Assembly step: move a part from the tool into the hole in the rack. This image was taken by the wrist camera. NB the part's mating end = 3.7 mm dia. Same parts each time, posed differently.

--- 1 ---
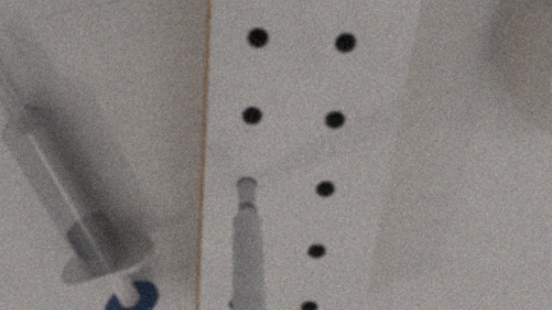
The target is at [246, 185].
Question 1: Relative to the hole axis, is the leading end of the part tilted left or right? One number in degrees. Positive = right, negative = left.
0

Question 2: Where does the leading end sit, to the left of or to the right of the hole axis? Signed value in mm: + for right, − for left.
0.0

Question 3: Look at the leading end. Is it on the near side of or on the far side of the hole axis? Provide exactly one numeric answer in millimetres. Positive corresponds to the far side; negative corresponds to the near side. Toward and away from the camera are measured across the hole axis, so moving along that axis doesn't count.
0.1

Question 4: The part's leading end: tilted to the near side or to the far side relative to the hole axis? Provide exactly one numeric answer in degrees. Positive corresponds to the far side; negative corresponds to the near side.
0

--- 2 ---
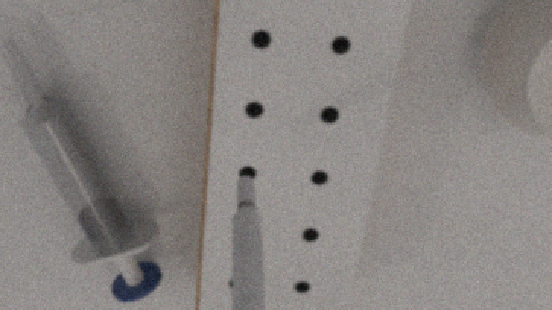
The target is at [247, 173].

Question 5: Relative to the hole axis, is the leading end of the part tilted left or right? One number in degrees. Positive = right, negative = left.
0

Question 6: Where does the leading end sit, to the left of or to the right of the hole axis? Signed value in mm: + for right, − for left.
-0.4

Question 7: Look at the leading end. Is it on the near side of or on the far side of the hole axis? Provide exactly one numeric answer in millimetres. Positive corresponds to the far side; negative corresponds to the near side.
-6.7

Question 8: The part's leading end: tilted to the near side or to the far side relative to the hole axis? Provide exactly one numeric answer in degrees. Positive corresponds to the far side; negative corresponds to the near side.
0

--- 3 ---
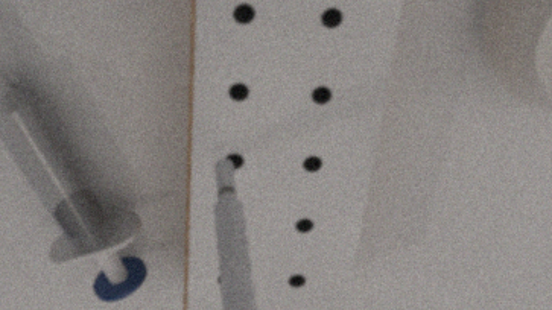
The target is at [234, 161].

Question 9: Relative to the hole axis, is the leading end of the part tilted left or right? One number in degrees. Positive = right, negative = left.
-3

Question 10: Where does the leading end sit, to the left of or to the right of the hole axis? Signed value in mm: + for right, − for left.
-2.2

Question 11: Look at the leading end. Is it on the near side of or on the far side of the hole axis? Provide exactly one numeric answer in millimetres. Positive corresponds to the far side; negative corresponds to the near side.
-1.4

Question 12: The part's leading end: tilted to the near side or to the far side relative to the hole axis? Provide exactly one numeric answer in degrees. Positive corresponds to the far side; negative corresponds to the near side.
-5

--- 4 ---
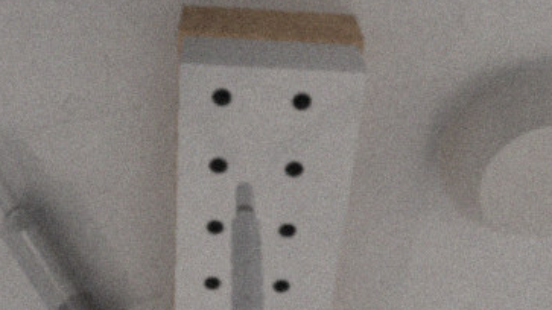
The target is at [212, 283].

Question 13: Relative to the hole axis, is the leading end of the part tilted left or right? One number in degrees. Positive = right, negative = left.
0

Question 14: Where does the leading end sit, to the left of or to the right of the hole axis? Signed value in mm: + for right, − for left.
6.7

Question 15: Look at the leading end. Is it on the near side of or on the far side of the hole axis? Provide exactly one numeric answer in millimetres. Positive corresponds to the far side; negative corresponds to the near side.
-31.9

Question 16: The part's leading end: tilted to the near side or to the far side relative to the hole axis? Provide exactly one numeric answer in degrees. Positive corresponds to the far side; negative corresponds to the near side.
1
